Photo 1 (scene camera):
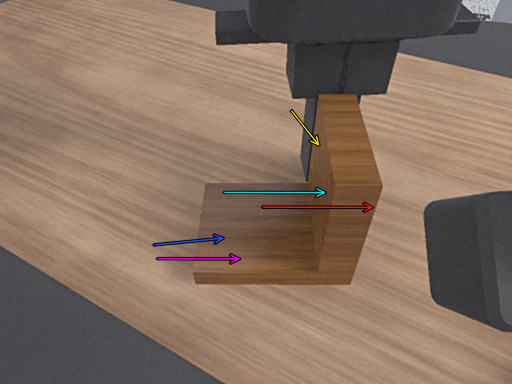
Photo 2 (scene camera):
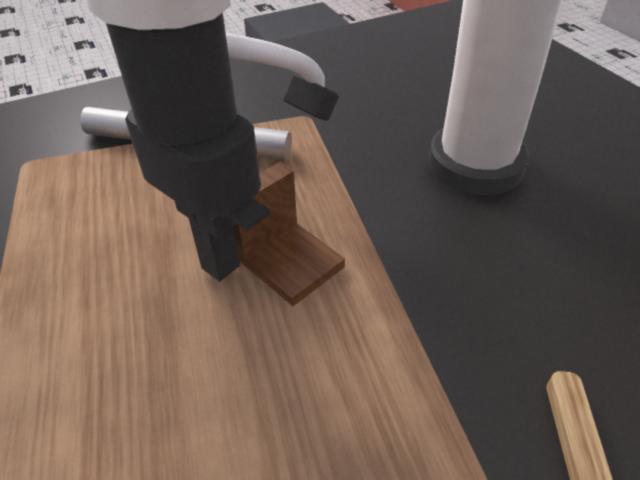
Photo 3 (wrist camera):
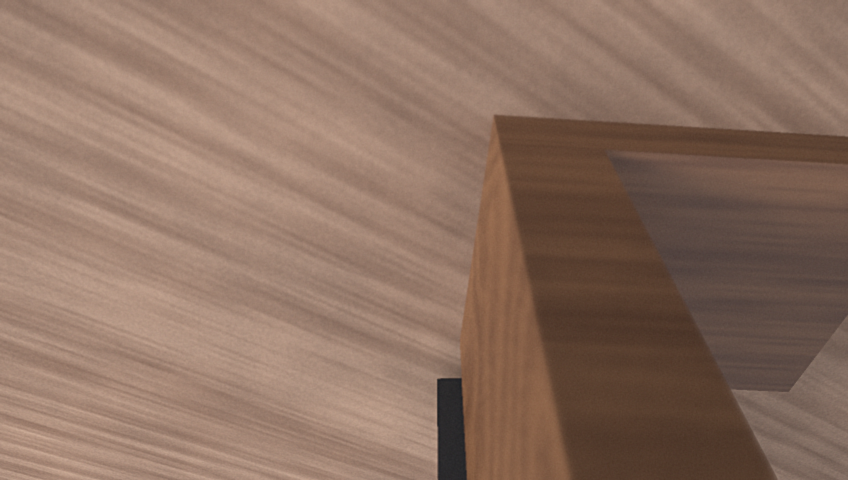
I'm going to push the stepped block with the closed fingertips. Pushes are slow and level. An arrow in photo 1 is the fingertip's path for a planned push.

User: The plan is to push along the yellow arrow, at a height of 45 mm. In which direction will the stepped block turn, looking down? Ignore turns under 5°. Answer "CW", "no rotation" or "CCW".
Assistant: CW
